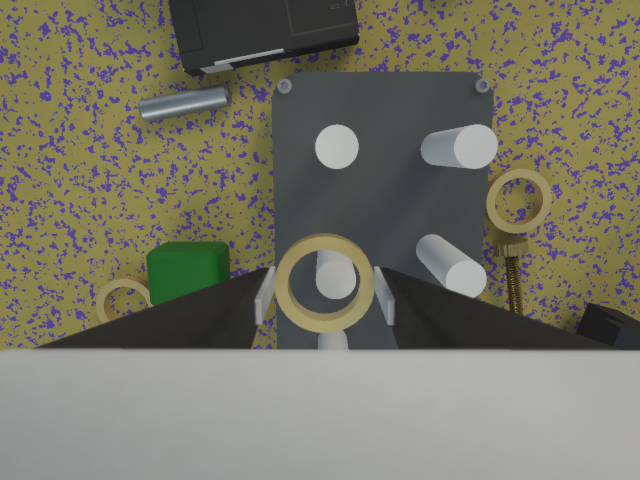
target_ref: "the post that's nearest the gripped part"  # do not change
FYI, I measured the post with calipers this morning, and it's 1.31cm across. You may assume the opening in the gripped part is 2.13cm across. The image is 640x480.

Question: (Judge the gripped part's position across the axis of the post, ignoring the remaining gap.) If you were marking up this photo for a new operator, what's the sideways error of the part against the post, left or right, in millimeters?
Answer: Left, 3.5 mm
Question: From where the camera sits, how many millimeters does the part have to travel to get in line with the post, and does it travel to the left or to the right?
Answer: 3.5 mm, to the right
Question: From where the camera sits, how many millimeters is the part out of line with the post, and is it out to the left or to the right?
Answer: 3.5 mm, to the left
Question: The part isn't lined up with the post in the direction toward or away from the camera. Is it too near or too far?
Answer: Too near
